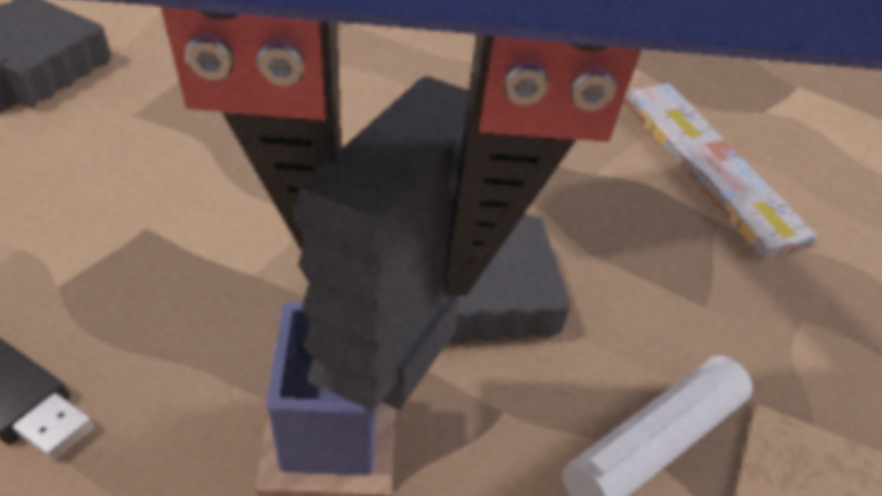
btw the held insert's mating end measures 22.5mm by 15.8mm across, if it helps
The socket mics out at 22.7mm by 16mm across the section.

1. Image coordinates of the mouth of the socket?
[326, 353]
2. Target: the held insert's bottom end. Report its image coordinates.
[393, 366]
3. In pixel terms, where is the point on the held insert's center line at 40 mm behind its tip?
[401, 196]
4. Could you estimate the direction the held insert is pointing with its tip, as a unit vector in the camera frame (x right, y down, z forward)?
[-0.09, 0.63, 0.77]
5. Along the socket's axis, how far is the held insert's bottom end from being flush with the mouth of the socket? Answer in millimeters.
2 mm
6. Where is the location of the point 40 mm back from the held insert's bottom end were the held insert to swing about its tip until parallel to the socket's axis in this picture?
[401, 207]
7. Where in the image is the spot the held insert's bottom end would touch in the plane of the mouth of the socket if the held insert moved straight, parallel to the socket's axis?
[393, 371]
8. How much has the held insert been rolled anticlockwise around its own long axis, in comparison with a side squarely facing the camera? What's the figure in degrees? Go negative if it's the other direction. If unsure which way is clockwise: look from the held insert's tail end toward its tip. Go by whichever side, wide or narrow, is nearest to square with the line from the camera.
-27
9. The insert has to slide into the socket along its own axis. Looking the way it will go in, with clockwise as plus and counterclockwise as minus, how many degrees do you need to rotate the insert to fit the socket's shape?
-27°
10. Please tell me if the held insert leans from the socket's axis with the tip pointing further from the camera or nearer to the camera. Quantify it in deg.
nearer, 4°
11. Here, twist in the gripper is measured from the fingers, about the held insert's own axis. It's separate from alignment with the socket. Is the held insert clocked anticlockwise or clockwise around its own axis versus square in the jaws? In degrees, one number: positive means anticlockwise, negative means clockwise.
-27
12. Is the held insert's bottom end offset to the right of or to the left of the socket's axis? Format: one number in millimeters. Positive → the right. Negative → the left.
13
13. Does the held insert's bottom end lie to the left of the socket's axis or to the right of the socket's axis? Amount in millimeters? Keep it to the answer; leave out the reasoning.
right, 13 mm
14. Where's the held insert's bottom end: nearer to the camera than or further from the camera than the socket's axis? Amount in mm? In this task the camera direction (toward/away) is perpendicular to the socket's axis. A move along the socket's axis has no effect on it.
nearer, 5 mm
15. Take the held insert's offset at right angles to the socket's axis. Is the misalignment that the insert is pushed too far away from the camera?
No
